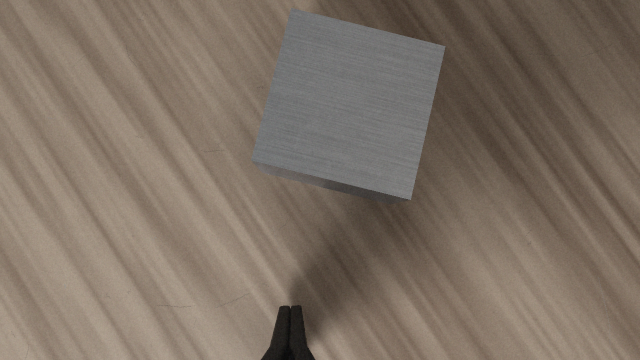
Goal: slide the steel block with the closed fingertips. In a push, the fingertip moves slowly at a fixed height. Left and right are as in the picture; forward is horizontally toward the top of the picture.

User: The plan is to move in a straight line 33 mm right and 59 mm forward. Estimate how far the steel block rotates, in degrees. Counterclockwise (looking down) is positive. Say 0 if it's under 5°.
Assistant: 22

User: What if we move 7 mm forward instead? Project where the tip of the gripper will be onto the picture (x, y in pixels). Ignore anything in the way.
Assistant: (291, 313)
